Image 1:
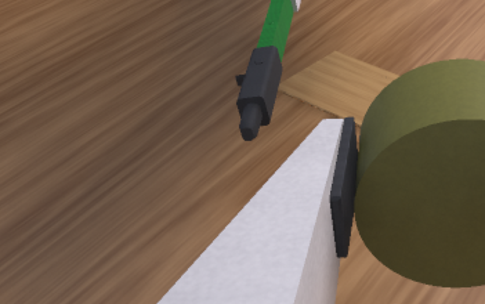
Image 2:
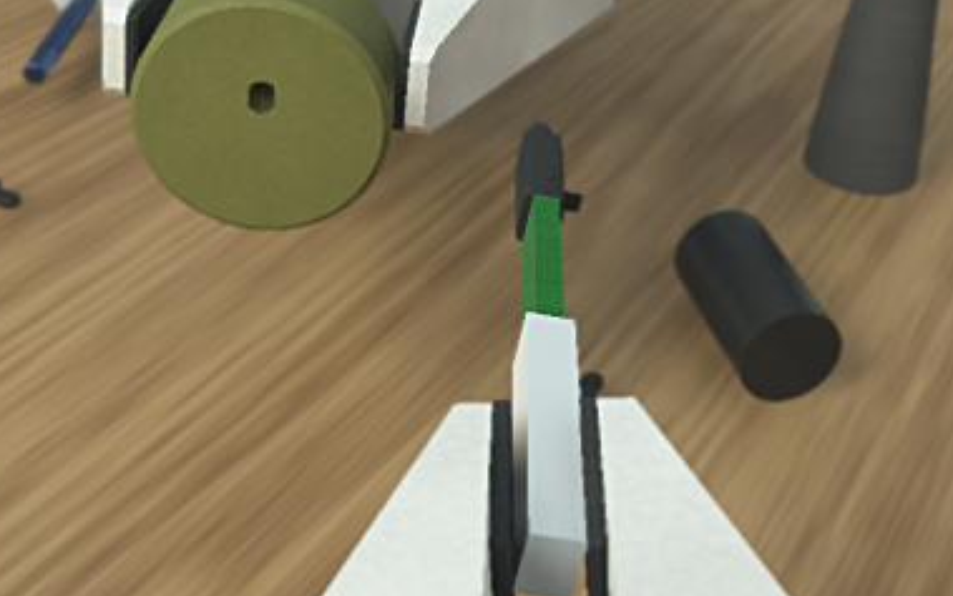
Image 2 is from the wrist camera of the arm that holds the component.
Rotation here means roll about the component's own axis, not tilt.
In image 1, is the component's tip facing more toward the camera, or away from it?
Toward
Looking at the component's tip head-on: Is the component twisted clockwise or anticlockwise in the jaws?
Anticlockwise
